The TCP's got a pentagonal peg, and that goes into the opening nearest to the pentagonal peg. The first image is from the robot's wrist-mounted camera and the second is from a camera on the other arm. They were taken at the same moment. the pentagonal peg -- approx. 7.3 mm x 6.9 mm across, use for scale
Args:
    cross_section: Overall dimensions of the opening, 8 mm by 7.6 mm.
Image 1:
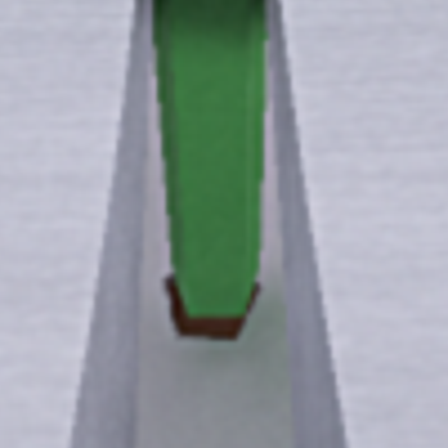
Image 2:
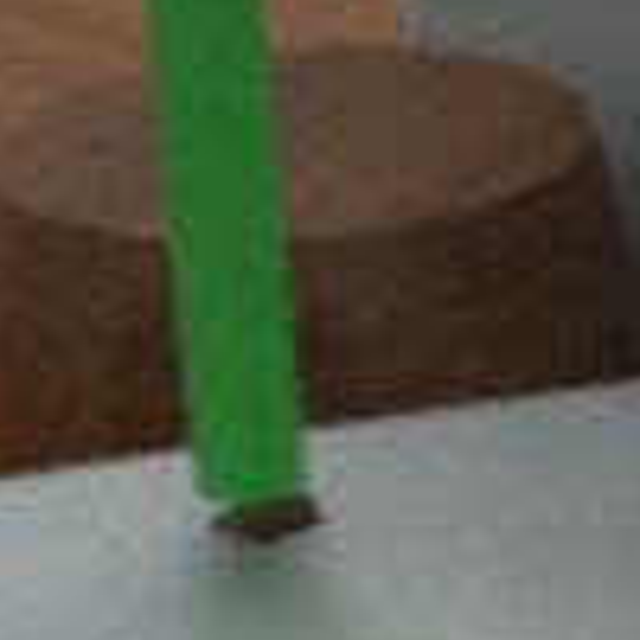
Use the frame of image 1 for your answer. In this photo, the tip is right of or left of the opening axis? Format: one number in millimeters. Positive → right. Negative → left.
0.9
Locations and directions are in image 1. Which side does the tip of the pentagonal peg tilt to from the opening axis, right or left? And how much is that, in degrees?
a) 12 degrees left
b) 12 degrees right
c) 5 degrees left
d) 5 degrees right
c
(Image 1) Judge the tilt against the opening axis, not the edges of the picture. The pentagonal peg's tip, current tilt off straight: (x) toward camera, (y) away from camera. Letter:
y
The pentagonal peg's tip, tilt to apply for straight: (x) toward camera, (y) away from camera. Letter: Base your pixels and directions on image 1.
x
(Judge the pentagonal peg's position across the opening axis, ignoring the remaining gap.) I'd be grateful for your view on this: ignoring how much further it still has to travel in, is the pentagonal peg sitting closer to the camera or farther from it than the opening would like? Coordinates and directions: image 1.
farther
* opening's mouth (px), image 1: (210, 298)
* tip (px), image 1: (216, 279)
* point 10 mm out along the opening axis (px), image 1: (198, 259)
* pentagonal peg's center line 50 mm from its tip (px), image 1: (210, 32)
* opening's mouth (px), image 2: (270, 516)
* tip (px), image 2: (251, 486)
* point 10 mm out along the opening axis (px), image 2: (259, 378)
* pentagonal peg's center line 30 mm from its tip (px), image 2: (209, 46)
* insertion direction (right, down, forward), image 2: [0.05, 0.87, 0.50]
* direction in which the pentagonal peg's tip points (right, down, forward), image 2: [0.07, 0.90, 0.42]
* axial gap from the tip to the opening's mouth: 2.1 mm
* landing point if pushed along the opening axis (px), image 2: (254, 514)
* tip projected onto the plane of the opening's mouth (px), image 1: (218, 287)
